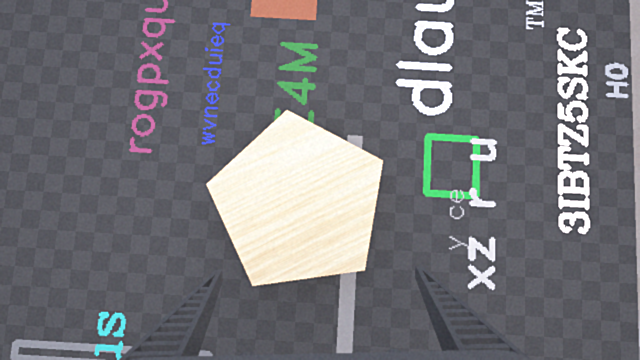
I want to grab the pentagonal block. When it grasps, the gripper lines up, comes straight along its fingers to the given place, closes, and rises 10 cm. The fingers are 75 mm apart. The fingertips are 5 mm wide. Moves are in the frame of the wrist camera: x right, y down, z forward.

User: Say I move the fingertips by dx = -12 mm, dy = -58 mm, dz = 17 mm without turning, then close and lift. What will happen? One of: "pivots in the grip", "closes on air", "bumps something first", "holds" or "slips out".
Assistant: closes on air

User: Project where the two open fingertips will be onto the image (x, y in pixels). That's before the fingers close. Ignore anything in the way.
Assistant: (203, 130) and (377, 127)

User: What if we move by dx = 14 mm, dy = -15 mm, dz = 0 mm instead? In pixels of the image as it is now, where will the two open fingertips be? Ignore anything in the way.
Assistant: (258, 235) and (451, 232)

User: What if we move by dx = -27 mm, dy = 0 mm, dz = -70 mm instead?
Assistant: (31, 344) and (364, 337)
